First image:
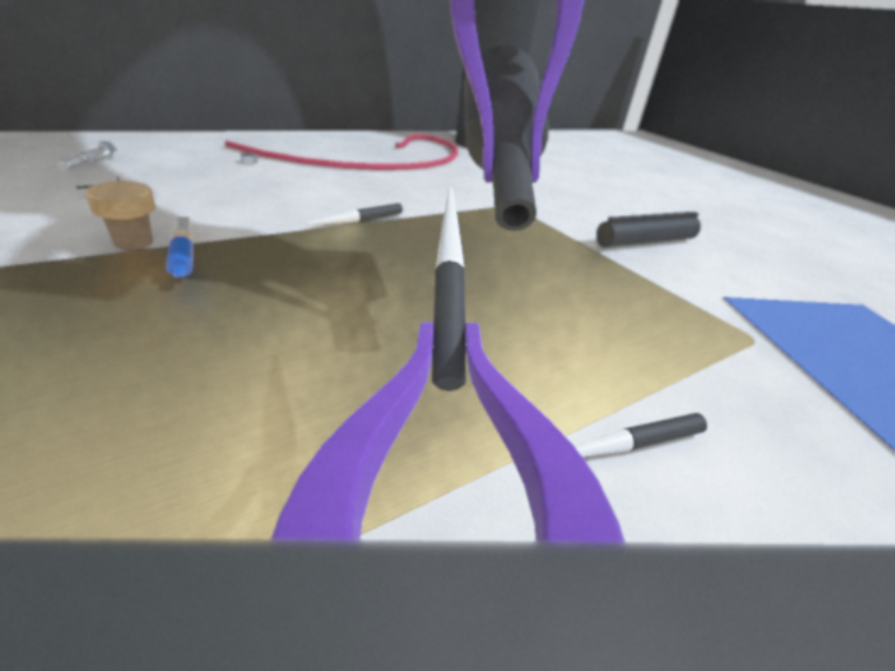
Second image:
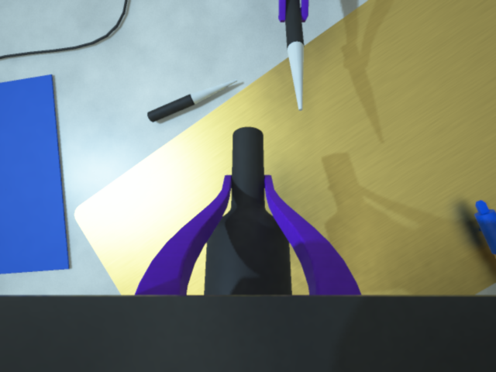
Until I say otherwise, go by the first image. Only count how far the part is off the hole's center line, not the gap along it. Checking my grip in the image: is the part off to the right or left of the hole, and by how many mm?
Left, 23.2 mm

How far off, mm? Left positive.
23.2 mm

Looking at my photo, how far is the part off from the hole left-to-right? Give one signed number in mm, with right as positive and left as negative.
-23.2 mm

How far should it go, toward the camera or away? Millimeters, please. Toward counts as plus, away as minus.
-17.5 mm
